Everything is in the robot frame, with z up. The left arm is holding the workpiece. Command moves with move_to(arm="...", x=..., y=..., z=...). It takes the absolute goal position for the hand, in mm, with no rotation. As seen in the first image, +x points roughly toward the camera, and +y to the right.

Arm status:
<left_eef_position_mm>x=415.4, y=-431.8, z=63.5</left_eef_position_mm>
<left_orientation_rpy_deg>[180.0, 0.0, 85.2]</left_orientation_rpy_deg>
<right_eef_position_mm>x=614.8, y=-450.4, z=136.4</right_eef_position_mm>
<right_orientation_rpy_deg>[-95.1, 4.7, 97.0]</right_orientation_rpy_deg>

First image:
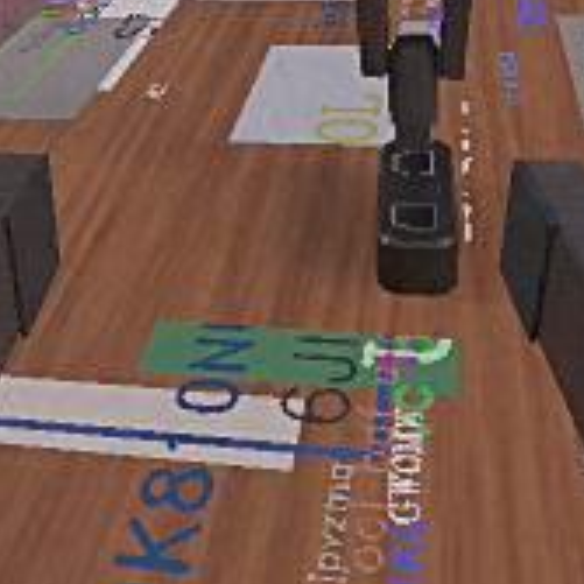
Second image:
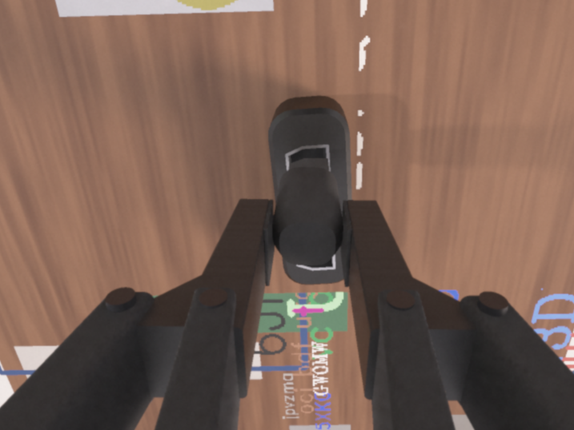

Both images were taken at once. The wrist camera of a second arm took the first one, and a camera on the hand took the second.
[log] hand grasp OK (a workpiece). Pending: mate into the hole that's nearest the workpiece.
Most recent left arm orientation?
[180.0, 0.0, 85.2]

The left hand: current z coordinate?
63.5
